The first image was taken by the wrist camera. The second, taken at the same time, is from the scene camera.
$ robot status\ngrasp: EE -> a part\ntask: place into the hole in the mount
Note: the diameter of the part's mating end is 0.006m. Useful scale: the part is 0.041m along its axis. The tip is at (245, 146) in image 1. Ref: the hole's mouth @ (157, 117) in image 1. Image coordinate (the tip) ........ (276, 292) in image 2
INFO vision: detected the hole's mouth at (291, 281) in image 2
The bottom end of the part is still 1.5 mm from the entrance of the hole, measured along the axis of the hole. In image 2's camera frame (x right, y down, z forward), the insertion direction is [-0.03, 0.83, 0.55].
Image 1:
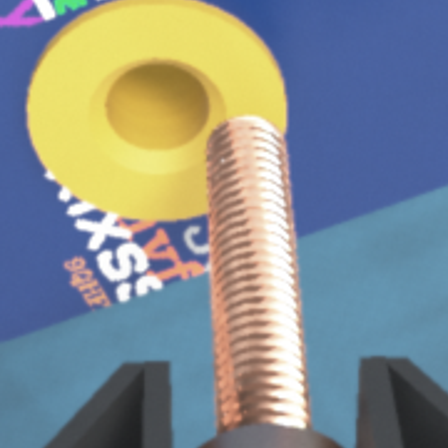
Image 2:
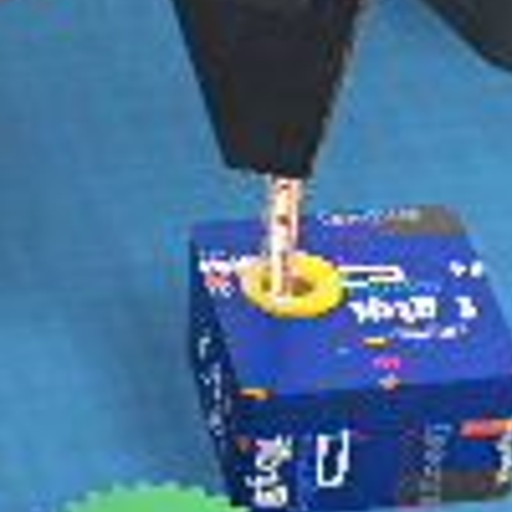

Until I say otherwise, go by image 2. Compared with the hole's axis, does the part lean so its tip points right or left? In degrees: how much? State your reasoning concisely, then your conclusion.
Tip at (276, 292)
20 mm back along its center line: (281, 200)
If it were straight, that would be at (281, 200)
The difference has a component of 0.0 px right
At about 5.62 px/mm, that's 0.0 / 5.62 = 0.0 mm
Its rear end leans asin(0.0 / 20) = 0° that way
Answer: 0 deg

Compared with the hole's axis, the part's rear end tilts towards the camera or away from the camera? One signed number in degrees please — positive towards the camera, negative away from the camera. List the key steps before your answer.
Tip at (276, 292)
20 mm back along its center line: (281, 200)
If it were straight, that would be at (281, 200)
The difference has a component of 0.0 px away from the camera
At about 3.09 px/mm, that's 0.0 / 3.09 = 0.0 mm
Its rear end leans asin(0.0 / 20) = 0° that way
Answer: 0

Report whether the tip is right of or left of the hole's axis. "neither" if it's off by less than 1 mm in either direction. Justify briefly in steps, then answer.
Tip at (276, 292), hole at (291, 281)
Gap along the axis ≈ 1.5 mm
Pushed straight in, it lands at (275, 298)
Its miss has a component of 14.7 px left
Scale that way ≈ 5.47 px/mm
Offset = 14.7 / 5.47 = 2.7 mm
Answer: Left

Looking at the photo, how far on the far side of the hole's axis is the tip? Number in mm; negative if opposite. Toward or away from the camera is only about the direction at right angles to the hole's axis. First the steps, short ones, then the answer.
Image 2: tip at (276, 292), hole at (291, 281)
Image 1: tip at (245, 146), hole at (157, 117)
Let g be the gap along the axis, d the offset away from image 2's camera, and s the offset to the right in image 2
s ≈ -2.7 mm
In image 2 it looks -2.2 mm out along the axis: 0.82 g + 0.57 d = -2.2
In image 1 it looks 6.3 mm across the axis (right is positive): -0.98 d - 0.18 s = 6.3
Solving: g = 1.4 mm, d = -5.9 mm
Answer: -5.9
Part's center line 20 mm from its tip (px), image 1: (257, 323)
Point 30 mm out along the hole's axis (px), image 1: (160, 392)
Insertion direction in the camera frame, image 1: [-0.06, -0.67, 0.74]
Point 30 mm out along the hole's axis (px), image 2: (300, 143)
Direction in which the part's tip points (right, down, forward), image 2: [-0.03, 0.83, 0.55]
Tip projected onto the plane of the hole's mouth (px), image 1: (245, 135)
